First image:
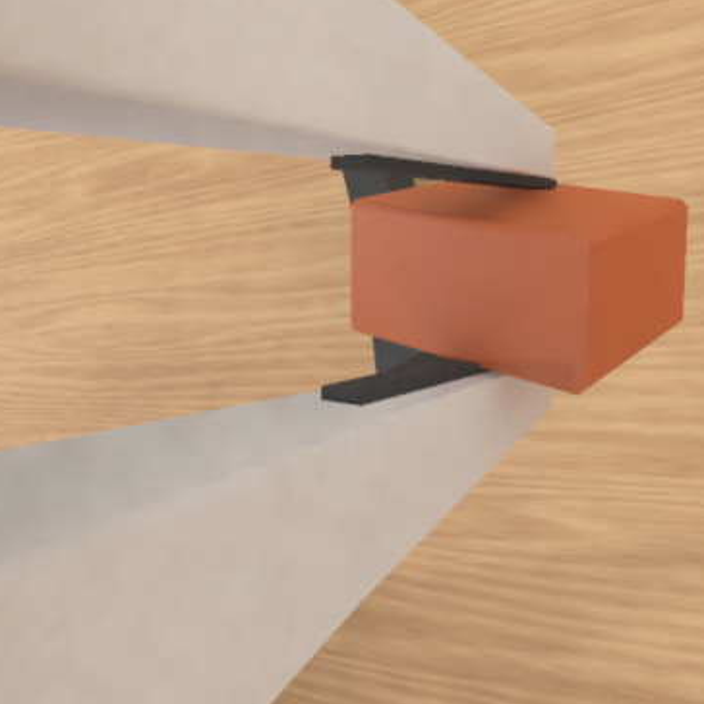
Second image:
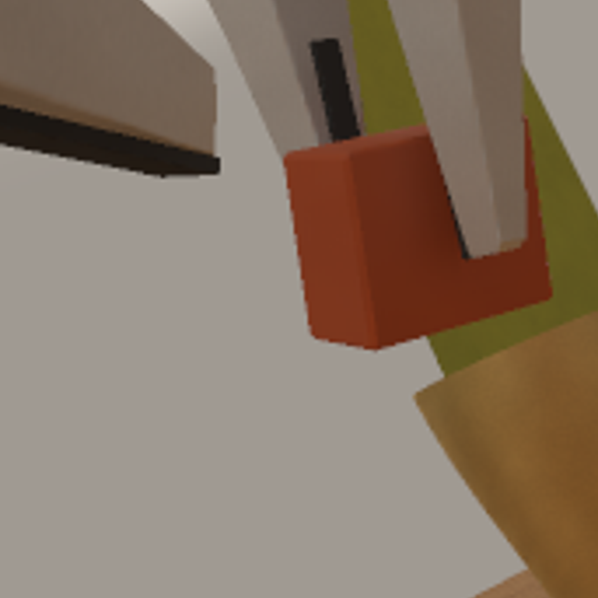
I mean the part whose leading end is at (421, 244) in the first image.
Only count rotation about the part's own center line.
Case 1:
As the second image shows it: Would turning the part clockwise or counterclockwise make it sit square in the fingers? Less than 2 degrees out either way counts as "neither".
Counterclockwise
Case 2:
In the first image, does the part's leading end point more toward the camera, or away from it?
Away
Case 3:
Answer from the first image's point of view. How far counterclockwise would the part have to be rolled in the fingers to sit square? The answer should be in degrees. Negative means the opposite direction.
-10.8
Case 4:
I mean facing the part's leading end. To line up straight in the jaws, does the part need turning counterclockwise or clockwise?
Counterclockwise
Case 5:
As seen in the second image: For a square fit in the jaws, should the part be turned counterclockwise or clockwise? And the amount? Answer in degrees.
10.8 degrees counterclockwise
